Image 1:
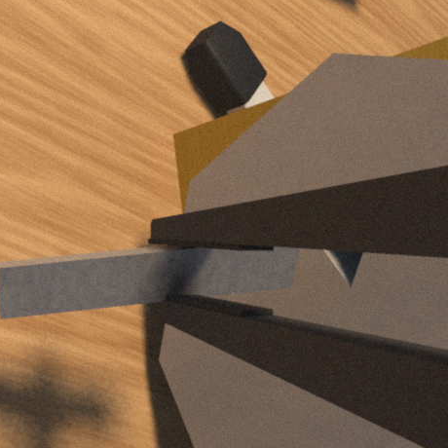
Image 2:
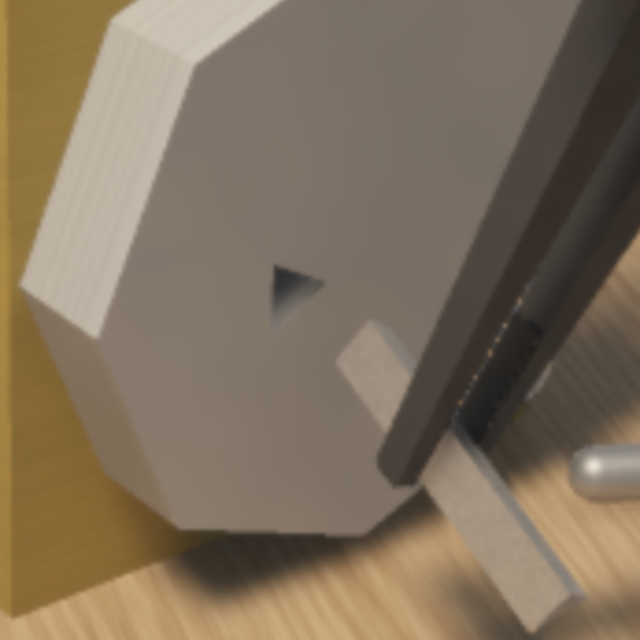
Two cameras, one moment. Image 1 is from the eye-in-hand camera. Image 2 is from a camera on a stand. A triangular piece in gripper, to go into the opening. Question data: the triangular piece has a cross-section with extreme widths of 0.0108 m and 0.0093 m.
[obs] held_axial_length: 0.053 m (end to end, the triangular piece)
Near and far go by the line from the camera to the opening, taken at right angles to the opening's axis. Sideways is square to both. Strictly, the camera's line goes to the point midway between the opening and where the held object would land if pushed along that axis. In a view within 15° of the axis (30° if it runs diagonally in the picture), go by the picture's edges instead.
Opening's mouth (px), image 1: (344, 248)
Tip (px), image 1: (288, 253)
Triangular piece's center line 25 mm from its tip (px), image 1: (154, 267)
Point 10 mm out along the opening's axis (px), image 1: (313, 249)
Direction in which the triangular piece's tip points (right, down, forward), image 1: [0.99, -0.09, 0.13]
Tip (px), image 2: (365, 337)
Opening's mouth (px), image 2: (290, 294)
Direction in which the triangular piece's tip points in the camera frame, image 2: [-0.52, -0.78, 0.35]
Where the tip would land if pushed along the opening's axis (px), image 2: (293, 292)
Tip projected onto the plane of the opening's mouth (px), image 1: (346, 251)

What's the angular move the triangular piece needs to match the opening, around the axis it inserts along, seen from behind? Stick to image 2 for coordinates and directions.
10.0 degrees counterclockwise

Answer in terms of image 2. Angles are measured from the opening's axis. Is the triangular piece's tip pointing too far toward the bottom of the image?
No

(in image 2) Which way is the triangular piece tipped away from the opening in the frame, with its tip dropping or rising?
rising

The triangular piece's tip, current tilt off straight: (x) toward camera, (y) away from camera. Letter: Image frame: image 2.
x

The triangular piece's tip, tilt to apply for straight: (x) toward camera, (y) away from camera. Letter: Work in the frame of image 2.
y
